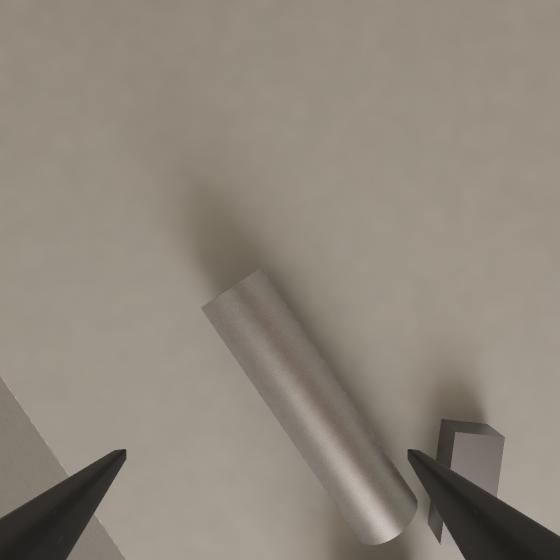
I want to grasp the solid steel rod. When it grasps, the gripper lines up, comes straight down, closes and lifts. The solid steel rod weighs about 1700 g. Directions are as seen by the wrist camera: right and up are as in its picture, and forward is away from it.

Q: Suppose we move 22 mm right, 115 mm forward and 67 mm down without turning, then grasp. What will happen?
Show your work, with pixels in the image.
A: Open fingertips: (230, 497) and (390, 497)
Their height above the table: 28 mm
Way in: a finger hits the solid steel rod at (396, 511).
Answer: A finger hits the solid steel rod on the way in.

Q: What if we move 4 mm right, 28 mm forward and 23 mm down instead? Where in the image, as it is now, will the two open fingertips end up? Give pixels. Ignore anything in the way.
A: (161, 488) and (399, 487)

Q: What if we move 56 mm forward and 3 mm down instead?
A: (167, 414) and (373, 414)

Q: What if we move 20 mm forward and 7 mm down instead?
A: (144, 451) and (392, 451)

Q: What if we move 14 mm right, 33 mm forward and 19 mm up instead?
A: (188, 374) and (419, 375)

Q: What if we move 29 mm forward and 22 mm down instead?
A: (150, 482) and (387, 482)

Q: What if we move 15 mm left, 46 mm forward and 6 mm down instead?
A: (125, 428) and (342, 429)

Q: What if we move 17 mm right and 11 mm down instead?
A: (179, 490) and (459, 489)
